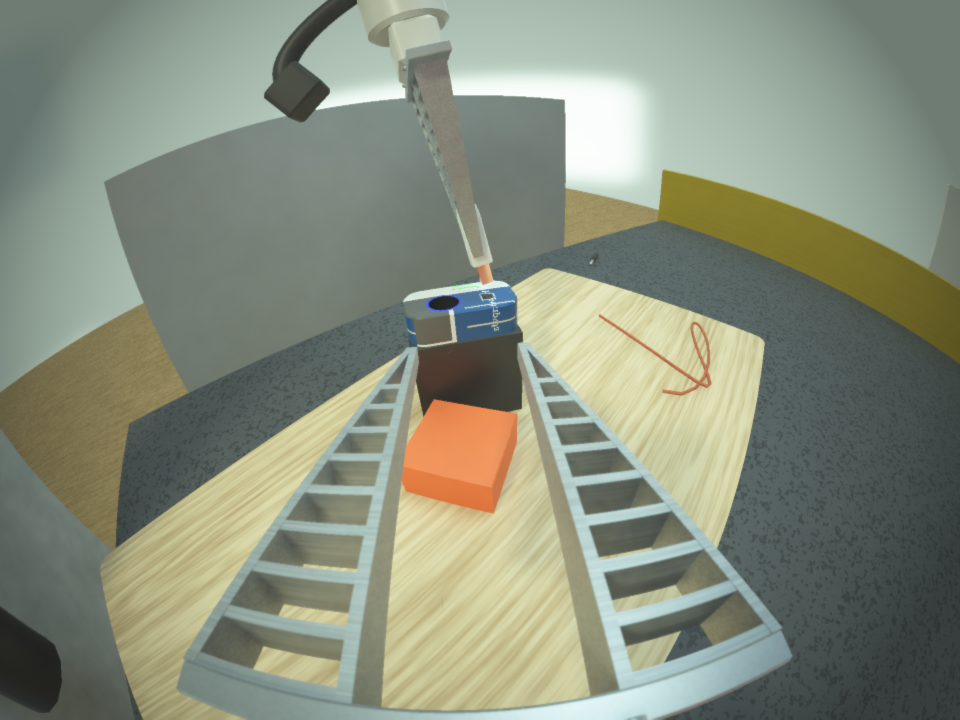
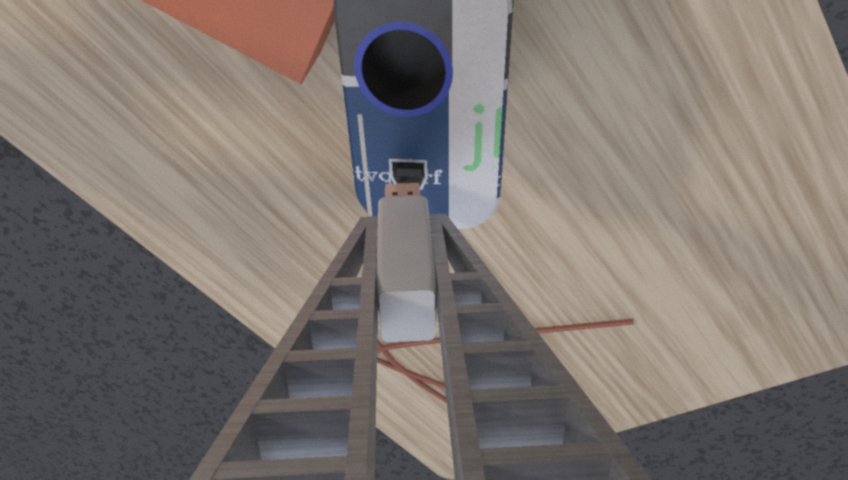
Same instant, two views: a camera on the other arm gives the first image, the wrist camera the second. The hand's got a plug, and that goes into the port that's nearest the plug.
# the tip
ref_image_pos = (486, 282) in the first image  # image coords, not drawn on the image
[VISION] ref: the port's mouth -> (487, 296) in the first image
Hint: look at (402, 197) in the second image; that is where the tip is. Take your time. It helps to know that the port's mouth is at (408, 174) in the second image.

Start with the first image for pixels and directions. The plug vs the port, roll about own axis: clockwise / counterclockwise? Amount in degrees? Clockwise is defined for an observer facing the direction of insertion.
0°
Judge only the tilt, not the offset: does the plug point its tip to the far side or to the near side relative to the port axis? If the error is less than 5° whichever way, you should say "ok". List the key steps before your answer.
If it were straight, the plug would be seen about 66° from end-on
It's seen about 74° from end-on
Its back end leans 74 - 66 = 8° to the far side, so its tip points to the near side
Final answer: Near side
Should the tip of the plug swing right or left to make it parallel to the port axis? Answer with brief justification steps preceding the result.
Tip at (486, 282)
10 mm back along its center line: (482, 266)
If it were straight, that would be at (486, 266)
The difference has a component of 3.4 px left
At about 1.68 px/mm, that's 3.4 / 1.68 = 2.0 mm
Its back end leans asin(2.0 / 10) = 12° that way, so its tip points right
Final answer: Left
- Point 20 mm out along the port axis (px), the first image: (486, 266)
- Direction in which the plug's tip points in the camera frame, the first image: [0.26, 0.85, 0.46]
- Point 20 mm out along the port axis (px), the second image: (396, 223)
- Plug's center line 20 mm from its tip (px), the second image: (404, 238)
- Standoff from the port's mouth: 9.7 mm
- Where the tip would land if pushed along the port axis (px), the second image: (408, 174)
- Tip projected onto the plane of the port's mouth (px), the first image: (487, 296)
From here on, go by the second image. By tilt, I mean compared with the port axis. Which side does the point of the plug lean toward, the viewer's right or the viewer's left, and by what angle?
The viewer's left, 7°
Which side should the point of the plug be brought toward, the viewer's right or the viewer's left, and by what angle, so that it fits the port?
The viewer's right, 7°
